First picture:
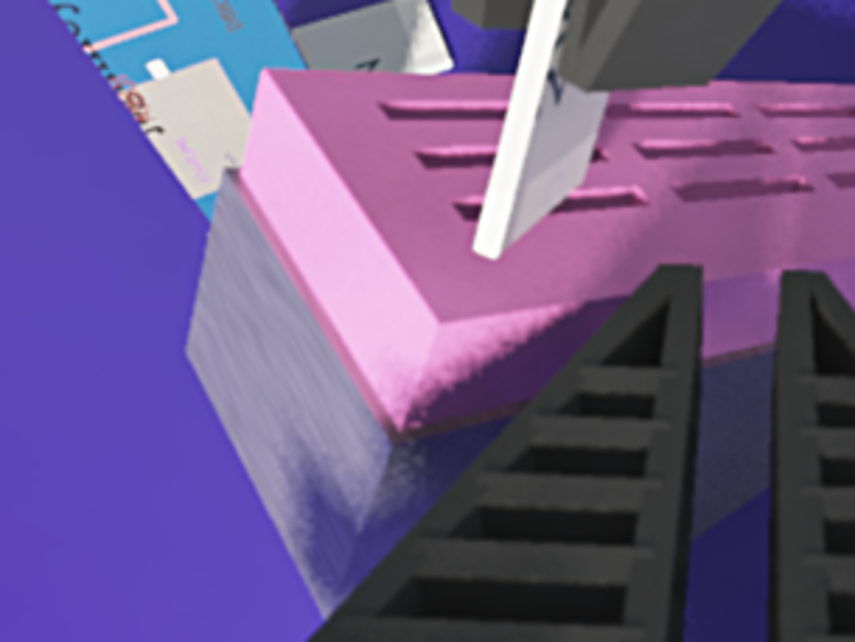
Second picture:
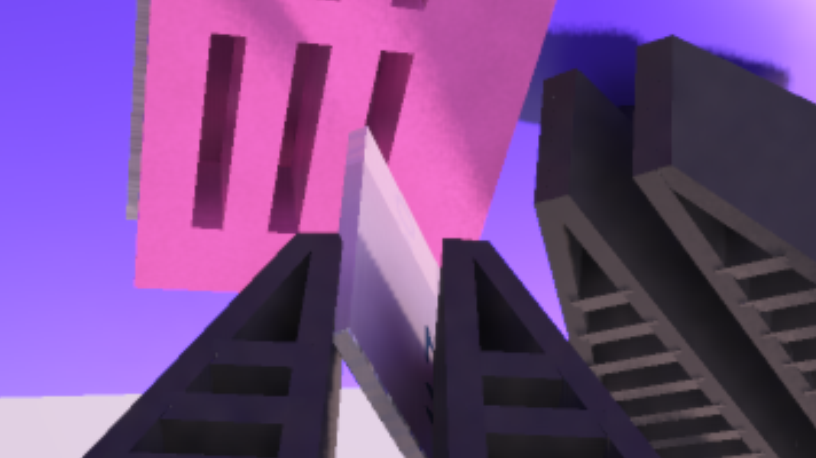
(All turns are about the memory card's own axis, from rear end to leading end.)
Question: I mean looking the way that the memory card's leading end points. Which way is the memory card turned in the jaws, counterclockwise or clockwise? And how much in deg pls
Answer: 25° counterclockwise

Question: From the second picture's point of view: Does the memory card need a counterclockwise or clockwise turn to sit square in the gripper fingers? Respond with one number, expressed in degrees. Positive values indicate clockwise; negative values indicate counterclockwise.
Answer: +25
